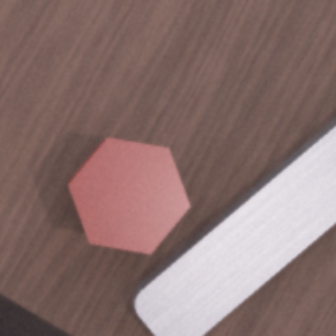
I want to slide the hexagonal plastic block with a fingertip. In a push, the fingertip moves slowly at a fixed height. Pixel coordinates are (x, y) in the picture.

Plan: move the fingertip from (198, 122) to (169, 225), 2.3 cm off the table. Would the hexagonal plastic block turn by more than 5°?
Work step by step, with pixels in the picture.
In the picture, it goes mostly down.
The center of mass is at (124, 193).
The push's line passes right of the center of mass.
Pushing down, right of the center of mass, turns it clockwise.
Answer: Yes.
